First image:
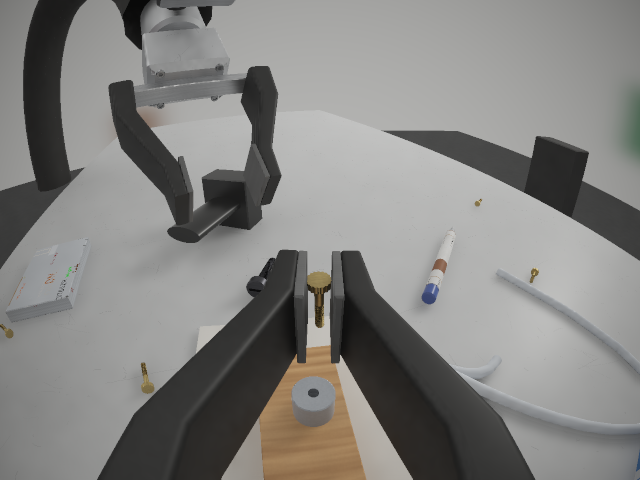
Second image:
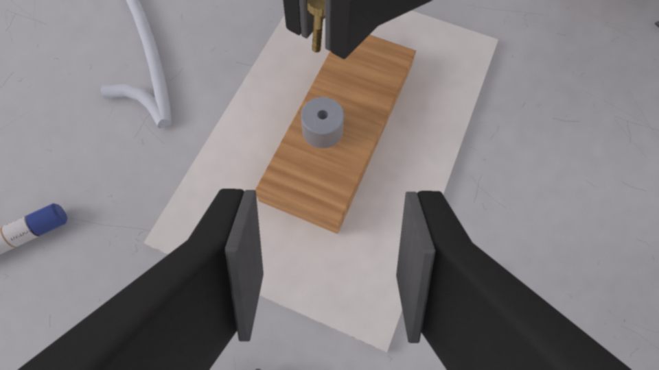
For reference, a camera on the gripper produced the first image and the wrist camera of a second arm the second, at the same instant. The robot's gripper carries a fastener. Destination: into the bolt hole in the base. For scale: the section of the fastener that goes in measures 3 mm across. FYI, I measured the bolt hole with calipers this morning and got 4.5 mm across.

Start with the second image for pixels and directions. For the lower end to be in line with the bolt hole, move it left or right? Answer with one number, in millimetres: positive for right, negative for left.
2.0
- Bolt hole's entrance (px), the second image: [322, 114]
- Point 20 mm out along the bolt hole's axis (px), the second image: [322, 85]
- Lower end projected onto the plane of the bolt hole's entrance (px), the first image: [318, 392]
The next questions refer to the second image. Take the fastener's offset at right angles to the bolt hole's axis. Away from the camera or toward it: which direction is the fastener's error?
Away from the camera.
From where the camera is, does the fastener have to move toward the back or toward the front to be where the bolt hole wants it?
front
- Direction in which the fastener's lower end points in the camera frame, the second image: [-0.09, 0.44, 0.89]
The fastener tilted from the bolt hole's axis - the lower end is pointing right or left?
Left
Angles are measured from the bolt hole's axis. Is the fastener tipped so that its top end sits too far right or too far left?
right
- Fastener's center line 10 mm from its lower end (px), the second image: [318, 26]
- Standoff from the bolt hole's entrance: 38.1 mm
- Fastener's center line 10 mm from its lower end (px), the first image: [319, 302]
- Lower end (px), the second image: [316, 49]
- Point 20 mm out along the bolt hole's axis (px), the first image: [313, 361]
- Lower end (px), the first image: [319, 324]
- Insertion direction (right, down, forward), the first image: [-0.01, 0.86, 0.51]
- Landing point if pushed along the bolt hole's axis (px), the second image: [317, 112]
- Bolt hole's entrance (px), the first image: [313, 392]
